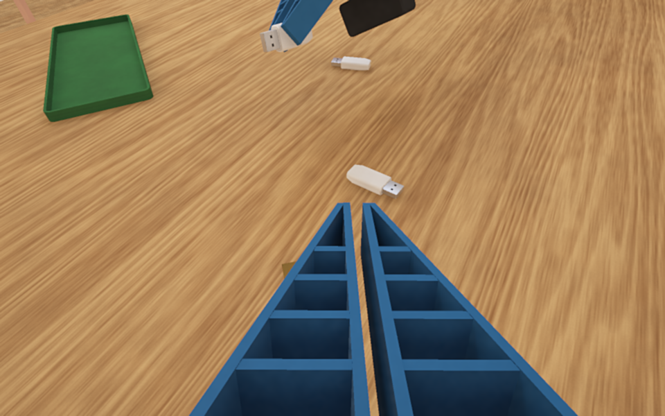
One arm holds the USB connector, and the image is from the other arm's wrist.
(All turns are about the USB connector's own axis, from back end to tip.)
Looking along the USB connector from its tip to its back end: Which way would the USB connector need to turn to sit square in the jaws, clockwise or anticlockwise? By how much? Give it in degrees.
16.5° anticlockwise

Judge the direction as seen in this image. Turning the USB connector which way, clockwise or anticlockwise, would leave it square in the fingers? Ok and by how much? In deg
16.5° anticlockwise

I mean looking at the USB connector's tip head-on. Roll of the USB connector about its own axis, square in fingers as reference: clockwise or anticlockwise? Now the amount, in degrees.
16.5° clockwise

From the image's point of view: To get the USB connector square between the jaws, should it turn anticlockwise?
yes
